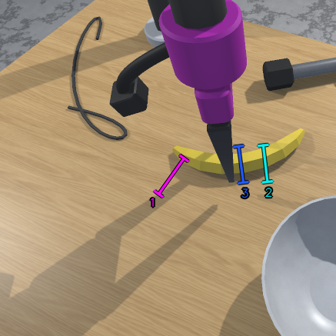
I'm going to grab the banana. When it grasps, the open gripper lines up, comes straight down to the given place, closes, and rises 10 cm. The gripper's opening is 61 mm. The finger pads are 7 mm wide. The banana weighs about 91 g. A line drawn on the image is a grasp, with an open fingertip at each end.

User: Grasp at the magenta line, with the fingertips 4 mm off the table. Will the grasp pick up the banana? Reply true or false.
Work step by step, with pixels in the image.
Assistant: Open fingertips: (158, 193) and (183, 158)
Way in: a finger hits the banana at (183, 152).
Answer: false
